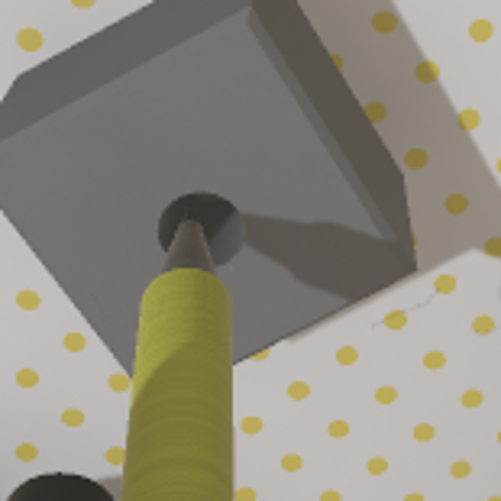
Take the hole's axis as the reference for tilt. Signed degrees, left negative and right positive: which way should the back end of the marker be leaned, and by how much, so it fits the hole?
-4°
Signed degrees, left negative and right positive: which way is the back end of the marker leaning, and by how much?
+4°
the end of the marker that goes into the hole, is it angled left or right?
left
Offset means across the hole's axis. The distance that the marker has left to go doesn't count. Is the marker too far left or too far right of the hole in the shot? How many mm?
Left, 2 mm
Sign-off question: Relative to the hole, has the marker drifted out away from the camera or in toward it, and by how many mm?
In toward the camera, 4 mm
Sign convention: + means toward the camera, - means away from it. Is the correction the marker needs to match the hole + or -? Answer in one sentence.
The correction is -.
